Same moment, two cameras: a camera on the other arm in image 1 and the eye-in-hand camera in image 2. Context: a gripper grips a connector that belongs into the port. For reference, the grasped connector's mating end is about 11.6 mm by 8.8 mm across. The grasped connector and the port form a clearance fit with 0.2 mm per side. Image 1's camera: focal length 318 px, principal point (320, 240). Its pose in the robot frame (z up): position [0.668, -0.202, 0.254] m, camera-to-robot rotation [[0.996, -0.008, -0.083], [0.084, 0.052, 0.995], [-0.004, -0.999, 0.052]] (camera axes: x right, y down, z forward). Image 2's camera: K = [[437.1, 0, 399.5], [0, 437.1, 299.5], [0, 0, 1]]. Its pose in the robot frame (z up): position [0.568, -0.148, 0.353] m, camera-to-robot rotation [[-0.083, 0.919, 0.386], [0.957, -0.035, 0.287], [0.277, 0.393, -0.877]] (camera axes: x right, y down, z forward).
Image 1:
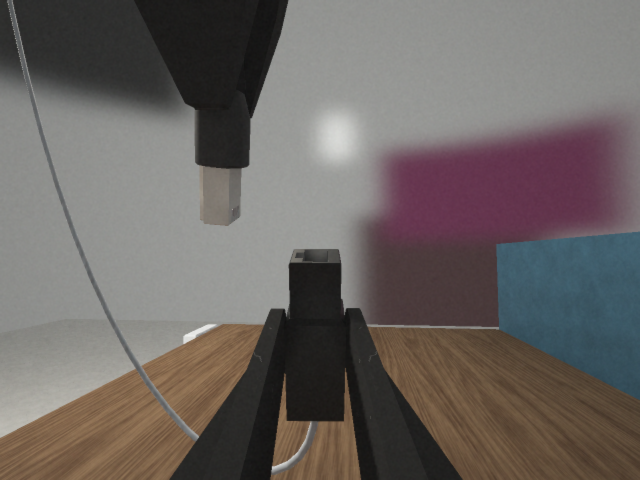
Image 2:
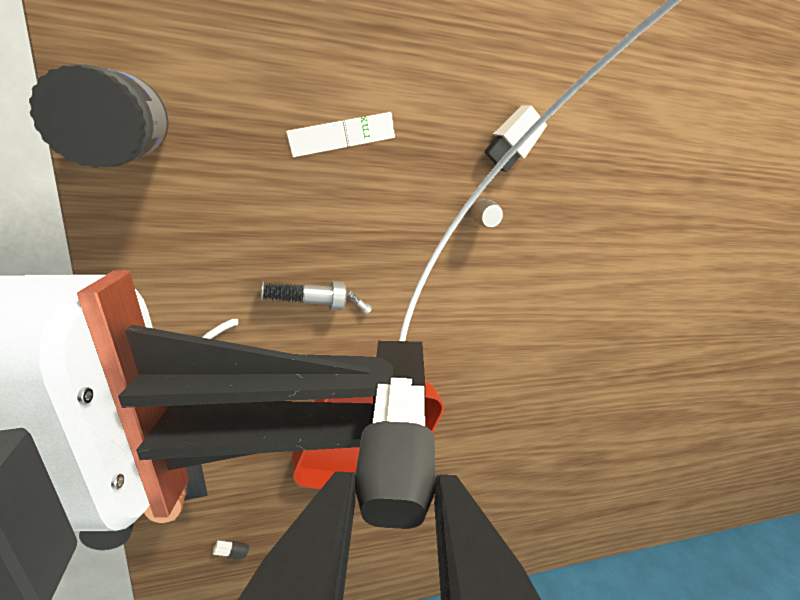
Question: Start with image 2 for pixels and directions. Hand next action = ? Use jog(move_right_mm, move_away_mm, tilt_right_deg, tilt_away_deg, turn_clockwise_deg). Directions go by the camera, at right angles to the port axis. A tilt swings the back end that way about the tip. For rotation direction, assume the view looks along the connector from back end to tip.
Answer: jog(-0.6, 26.0, 2, -5, -1)

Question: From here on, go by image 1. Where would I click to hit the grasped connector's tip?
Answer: (222, 220)

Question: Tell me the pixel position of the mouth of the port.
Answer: (315, 255)

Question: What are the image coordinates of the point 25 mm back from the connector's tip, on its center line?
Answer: (224, 126)

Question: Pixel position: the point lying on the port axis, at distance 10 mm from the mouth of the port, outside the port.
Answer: (315, 220)

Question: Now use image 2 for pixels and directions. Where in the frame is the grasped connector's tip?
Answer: (400, 394)

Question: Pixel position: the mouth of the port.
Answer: (397, 445)

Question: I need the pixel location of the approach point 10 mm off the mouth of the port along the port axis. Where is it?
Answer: (397, 470)

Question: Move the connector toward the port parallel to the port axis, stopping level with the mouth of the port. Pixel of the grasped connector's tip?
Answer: (401, 372)

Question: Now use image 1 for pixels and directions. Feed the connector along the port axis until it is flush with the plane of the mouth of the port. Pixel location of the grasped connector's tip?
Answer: (225, 254)

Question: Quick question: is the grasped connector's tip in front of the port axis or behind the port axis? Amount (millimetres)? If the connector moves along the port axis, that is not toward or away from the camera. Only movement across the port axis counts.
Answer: behind, 5.1 mm

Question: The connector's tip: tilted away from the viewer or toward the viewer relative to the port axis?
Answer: away
